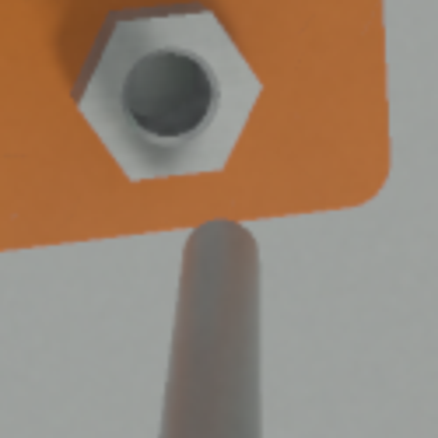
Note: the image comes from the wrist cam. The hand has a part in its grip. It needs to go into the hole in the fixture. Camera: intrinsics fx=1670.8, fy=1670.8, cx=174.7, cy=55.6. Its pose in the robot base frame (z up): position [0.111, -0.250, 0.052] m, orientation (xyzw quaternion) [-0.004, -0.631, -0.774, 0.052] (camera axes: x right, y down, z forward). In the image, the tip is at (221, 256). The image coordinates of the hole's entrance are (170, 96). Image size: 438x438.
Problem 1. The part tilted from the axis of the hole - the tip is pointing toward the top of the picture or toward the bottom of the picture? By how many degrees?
Up, 1 degree

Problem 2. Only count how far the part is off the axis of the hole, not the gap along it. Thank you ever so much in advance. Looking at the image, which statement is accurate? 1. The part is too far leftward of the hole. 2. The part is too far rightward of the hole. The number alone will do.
2

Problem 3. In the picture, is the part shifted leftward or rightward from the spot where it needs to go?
It's shifted rightward.

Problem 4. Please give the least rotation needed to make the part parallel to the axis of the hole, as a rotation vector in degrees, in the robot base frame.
[0, 0, -13]

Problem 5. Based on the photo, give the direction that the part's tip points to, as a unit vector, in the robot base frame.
[-0.12, 0.99, 0.01]

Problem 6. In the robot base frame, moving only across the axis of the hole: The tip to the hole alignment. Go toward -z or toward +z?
-z

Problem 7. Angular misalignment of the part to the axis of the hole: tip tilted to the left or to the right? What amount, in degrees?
Right, 13 degrees

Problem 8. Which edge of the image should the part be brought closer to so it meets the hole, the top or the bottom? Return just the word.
top

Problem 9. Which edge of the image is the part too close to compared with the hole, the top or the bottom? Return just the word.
bottom
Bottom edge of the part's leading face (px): (220, 293)
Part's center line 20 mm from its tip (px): (217, 326)
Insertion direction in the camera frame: [-0.18, -0.19, 0.97]
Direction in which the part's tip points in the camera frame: [0.05, -0.20, 0.98]
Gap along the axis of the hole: 11.6 mm
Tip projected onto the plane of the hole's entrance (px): (199, 224)
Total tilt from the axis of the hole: 13 degrees
